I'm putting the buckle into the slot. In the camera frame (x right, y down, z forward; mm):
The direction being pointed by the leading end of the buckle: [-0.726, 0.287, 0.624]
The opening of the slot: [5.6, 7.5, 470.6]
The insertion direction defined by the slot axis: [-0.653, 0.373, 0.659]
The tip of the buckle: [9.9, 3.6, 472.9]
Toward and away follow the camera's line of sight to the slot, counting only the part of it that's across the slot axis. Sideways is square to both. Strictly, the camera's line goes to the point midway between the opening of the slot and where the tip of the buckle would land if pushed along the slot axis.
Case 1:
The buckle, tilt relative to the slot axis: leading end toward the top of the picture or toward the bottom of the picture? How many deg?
up, 6.3°
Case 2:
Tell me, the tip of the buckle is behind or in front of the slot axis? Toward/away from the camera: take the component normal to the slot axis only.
behind
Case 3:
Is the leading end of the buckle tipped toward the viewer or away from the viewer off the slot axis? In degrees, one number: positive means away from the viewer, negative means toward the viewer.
-2.5
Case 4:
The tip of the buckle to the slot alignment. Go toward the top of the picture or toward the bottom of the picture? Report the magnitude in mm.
down, 1.4 mm
